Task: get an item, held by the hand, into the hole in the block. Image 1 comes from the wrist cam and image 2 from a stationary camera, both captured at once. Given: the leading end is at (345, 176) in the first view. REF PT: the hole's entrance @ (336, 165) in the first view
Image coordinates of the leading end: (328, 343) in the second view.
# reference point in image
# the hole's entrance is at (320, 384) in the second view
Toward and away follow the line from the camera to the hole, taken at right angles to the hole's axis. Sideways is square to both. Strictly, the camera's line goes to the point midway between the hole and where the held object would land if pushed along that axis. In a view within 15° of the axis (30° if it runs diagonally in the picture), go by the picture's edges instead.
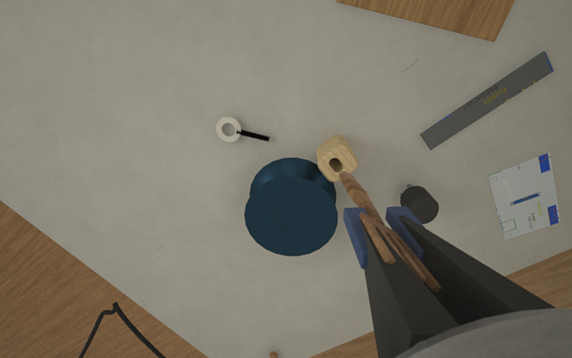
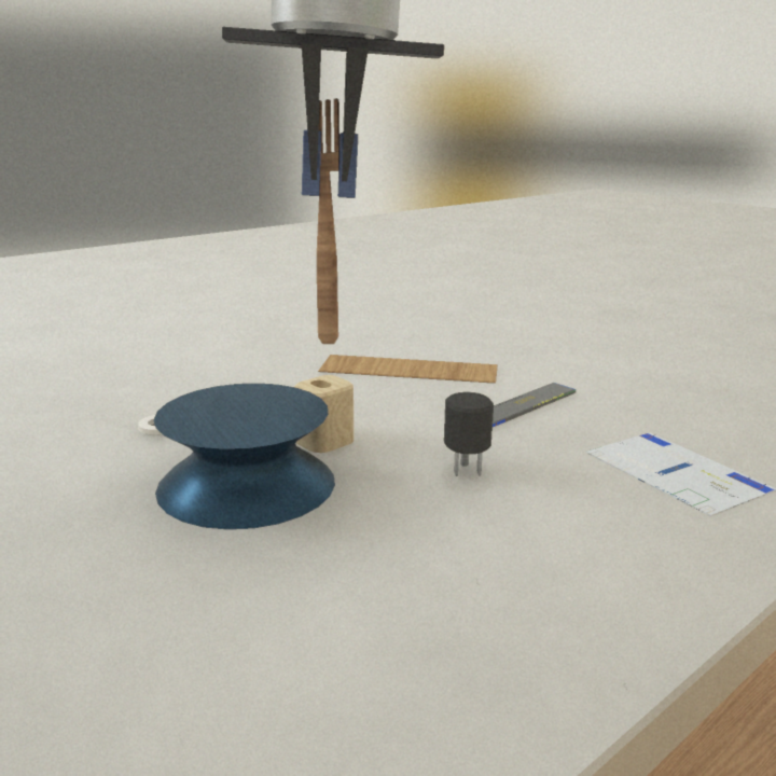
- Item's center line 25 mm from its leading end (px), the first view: (351, 184)
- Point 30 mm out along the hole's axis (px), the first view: (340, 179)
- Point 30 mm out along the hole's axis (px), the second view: (319, 334)
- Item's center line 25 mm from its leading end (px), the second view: (327, 299)
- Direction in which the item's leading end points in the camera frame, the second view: [0.01, 0.99, 0.15]
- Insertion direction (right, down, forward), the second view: [-0.01, 0.94, 0.35]
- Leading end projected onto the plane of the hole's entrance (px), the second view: (329, 383)
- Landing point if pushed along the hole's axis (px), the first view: (341, 165)
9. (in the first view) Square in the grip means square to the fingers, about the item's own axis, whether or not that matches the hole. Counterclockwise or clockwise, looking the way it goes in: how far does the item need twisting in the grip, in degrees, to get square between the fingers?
counterclockwise, 32.1 degrees
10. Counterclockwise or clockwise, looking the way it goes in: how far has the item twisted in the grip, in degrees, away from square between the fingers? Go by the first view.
clockwise, 32.1 degrees
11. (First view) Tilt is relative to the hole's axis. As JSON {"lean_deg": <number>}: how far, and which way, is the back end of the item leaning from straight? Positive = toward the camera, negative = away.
{"lean_deg": 11.2}
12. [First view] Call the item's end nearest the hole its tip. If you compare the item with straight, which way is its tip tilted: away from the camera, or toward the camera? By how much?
Away from the camera, 11.2 degrees
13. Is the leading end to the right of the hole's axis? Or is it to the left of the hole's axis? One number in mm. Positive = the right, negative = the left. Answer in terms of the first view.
4.6
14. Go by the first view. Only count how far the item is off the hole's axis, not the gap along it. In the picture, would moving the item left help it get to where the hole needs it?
Yes
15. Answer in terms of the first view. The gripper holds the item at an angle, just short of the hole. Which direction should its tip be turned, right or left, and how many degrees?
Right, 3.7 degrees
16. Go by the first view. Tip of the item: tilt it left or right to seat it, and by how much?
Right by 3.7°
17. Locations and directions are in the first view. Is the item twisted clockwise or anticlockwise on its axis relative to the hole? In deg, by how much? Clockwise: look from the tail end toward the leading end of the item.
21.5 deg anticlockwise
